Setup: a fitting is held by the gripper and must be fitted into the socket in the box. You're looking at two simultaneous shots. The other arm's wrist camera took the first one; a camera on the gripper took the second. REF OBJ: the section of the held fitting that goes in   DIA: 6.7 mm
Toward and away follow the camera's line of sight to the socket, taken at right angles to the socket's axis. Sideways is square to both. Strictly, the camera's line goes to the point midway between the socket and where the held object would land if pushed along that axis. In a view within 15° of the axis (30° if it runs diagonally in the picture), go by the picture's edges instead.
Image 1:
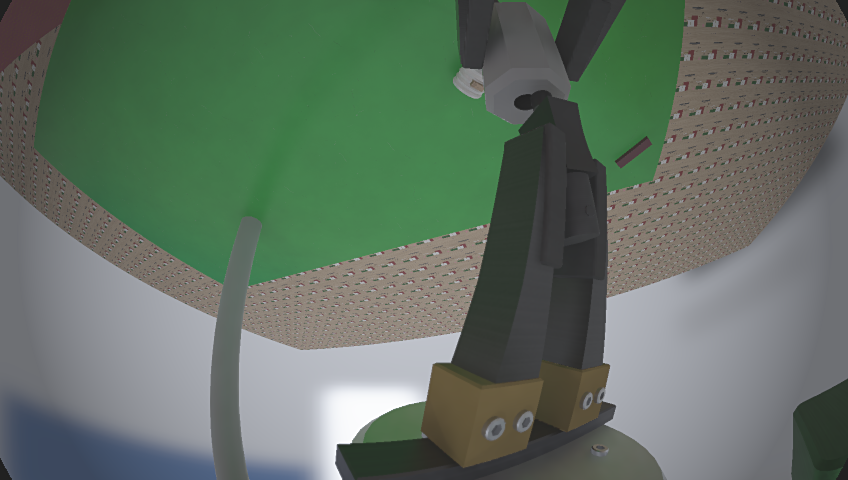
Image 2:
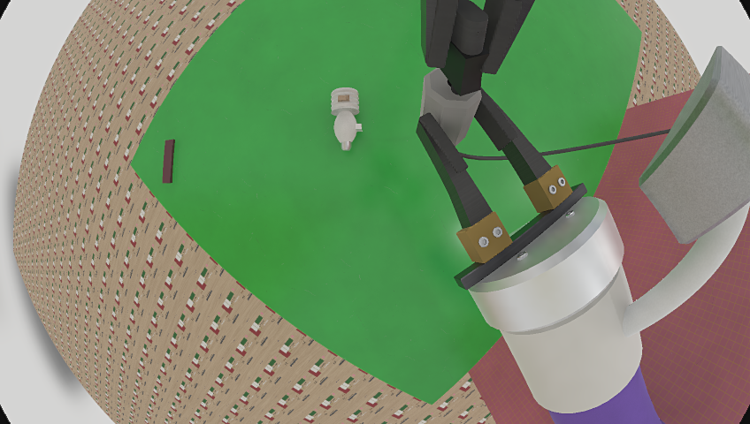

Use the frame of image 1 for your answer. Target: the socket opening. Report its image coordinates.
[526, 102]

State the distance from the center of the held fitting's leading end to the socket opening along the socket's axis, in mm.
1.3

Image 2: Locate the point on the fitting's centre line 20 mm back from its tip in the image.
[462, 57]

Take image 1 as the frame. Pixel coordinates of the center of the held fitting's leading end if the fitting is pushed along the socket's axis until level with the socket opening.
[539, 93]

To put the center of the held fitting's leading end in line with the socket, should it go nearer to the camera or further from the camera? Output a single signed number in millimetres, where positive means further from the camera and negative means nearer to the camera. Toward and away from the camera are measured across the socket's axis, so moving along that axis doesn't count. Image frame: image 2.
5.3

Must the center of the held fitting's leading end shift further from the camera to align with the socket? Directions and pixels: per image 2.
yes

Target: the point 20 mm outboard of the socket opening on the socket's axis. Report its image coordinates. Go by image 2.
[463, 50]

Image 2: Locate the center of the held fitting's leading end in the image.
[458, 89]

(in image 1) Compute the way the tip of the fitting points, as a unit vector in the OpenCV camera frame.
[-0.05, -0.98, 0.21]

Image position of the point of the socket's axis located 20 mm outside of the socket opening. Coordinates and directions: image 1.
[536, 158]

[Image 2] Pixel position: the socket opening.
[455, 82]

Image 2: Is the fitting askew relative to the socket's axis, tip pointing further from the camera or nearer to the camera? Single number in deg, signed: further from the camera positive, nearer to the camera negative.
2

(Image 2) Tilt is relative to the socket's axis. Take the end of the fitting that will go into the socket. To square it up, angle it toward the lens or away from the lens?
Toward the lens

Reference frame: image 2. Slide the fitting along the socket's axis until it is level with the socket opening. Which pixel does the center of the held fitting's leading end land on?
[457, 91]

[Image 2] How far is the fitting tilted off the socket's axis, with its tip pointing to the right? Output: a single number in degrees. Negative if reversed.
4

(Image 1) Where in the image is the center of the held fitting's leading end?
[540, 96]
